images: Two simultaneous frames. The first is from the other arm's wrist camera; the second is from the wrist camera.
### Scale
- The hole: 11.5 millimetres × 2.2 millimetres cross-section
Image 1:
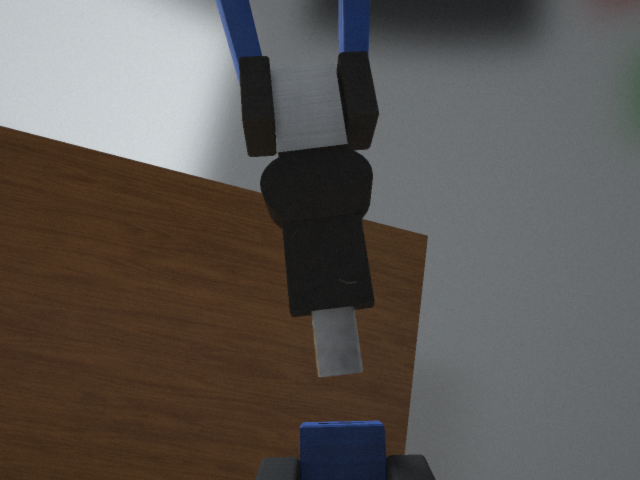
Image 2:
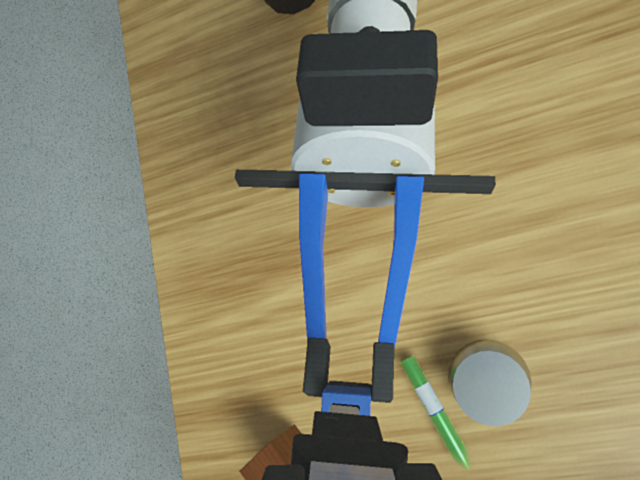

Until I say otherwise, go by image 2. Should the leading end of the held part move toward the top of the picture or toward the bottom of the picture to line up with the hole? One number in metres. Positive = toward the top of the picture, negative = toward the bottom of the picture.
-0.0018

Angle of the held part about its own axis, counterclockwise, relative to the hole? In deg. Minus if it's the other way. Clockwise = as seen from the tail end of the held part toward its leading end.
-1.5

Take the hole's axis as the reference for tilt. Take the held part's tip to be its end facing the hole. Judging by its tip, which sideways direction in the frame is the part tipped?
Left

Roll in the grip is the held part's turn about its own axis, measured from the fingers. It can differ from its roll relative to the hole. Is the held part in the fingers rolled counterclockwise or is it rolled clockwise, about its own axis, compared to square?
Clockwise

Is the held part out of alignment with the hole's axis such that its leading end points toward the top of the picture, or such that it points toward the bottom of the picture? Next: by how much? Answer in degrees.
Up, 5.5°

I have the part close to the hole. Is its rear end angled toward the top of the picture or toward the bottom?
Bottom
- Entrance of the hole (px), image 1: [341, 423]
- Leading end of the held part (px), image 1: [340, 374]
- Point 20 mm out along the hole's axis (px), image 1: [338, 338]
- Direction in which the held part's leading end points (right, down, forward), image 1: [0.11, 0.92, -0.38]
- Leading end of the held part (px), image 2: [343, 408]
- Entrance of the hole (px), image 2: [345, 407]
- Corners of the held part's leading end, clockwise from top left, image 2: [330, 404], [358, 407], [357, 412], [329, 409]
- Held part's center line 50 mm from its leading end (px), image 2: [348, 467]
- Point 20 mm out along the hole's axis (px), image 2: [342, 419]
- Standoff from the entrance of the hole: 0.0112 m
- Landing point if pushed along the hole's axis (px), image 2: [345, 402]
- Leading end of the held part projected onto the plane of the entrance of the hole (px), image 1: [342, 423]

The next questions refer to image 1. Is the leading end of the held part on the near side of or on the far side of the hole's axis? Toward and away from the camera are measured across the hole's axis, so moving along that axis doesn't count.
Near side

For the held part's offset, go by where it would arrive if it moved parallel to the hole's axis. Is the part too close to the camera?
Yes.
